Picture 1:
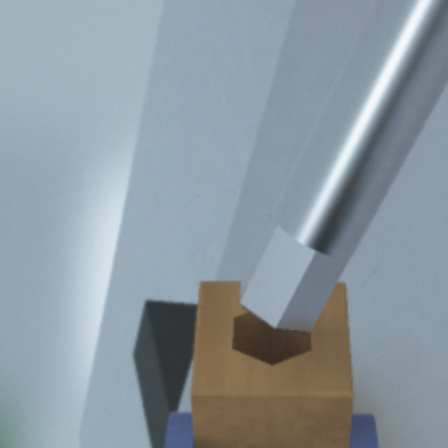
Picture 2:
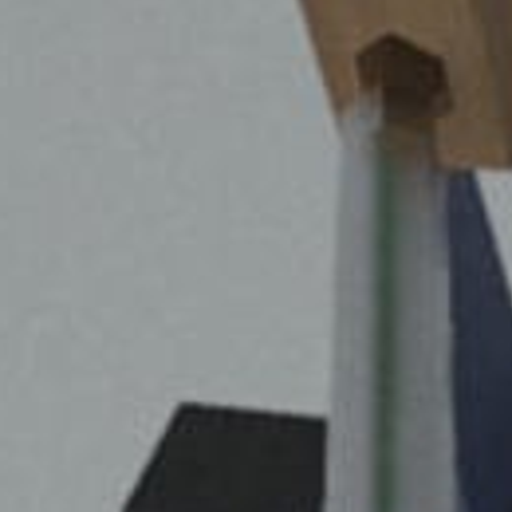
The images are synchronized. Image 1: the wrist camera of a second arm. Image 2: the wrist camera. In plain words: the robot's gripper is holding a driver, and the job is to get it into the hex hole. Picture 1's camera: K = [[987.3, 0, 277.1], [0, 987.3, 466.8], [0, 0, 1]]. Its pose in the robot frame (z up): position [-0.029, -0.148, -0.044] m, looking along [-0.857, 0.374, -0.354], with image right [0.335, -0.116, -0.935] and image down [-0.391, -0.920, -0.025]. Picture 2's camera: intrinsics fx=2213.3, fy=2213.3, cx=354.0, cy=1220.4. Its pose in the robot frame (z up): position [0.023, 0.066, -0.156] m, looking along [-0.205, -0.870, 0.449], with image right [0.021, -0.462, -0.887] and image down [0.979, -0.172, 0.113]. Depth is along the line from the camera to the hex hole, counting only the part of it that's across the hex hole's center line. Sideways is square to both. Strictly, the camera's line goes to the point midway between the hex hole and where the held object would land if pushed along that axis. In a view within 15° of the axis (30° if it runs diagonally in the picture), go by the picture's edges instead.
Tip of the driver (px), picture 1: (272, 311)
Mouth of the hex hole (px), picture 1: (272, 333)
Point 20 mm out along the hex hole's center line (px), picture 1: (273, 179)
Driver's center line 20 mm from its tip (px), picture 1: (359, 143)
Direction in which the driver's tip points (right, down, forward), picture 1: [-0.43, 0.74, 0.52]
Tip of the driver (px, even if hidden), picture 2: (390, 130)
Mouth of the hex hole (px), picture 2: (404, 82)
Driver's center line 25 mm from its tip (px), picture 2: (390, 265)
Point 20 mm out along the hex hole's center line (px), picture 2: (322, 242)
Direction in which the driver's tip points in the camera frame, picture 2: [0.01, -0.77, 0.64]
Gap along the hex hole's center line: 4.4 mm
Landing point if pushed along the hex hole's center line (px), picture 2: (408, 96)
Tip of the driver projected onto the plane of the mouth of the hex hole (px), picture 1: (272, 342)

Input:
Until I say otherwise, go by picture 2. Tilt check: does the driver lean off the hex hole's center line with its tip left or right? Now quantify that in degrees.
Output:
12° left

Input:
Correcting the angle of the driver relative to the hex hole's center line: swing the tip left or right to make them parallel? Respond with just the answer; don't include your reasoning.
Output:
Right

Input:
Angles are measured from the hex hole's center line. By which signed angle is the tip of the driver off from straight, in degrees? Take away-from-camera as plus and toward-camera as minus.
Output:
+26°

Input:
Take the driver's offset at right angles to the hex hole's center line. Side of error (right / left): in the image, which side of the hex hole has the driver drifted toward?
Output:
Right

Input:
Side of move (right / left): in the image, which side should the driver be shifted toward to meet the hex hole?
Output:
Left

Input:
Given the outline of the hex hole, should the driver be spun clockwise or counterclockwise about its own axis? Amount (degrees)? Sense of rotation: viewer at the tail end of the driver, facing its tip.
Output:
2° counterclockwise

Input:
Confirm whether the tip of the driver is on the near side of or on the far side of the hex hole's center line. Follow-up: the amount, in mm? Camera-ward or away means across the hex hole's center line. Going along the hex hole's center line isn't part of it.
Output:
1.2 mm to the far side

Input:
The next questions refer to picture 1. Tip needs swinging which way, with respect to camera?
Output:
Away from the camera.

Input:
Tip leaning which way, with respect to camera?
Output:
Toward the camera.

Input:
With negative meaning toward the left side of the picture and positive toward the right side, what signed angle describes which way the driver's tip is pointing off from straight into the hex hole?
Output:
-25°

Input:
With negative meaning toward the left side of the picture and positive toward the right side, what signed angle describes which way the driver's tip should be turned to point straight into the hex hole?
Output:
+25°

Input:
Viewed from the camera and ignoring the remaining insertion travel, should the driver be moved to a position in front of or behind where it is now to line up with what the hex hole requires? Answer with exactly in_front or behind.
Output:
behind

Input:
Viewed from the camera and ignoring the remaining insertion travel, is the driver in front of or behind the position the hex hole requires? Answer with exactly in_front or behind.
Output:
in_front
